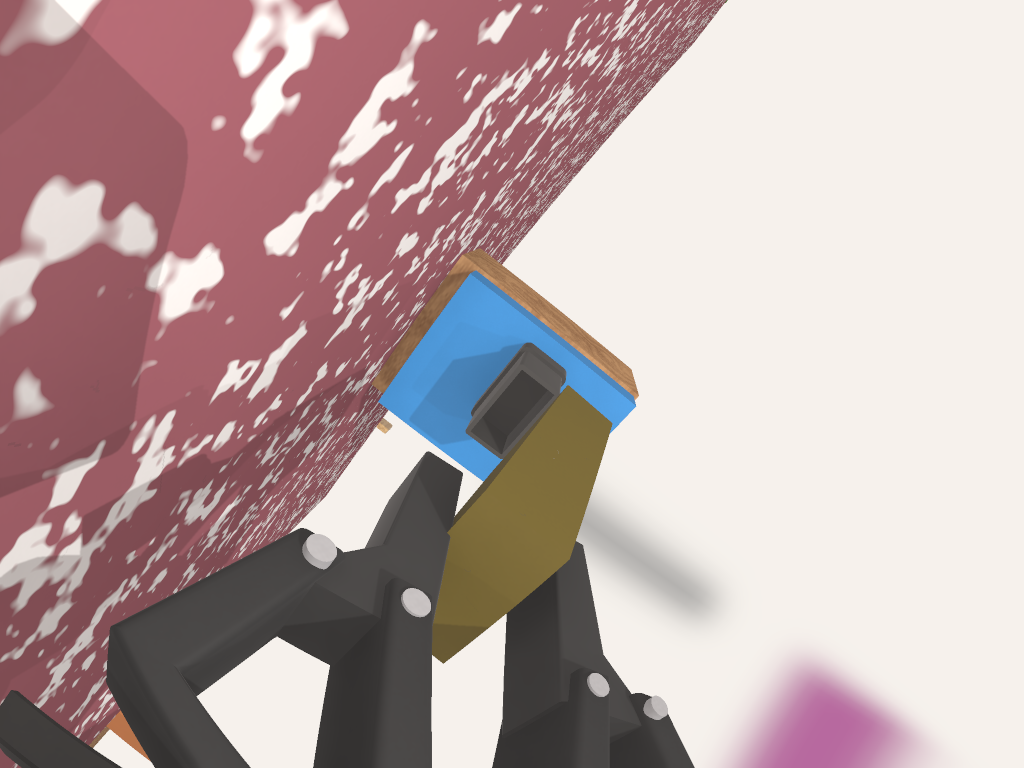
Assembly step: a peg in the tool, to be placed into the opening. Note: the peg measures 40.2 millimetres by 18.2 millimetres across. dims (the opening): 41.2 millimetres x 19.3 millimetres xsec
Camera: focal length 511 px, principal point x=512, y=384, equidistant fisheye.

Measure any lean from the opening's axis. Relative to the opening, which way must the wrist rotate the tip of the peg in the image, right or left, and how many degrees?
Left, 9.4 degrees
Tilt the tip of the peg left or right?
Left
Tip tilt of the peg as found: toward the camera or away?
As found, the tip is tilted 4.0° away from the camera.
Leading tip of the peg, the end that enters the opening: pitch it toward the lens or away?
Toward the lens
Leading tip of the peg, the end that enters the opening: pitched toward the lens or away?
Away
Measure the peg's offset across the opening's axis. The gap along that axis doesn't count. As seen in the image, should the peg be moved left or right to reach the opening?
Left
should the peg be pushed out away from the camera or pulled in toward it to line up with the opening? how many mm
pushed out away from the camera, 25 mm
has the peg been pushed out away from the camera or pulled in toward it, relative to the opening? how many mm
pulled in toward the camera, 25 mm
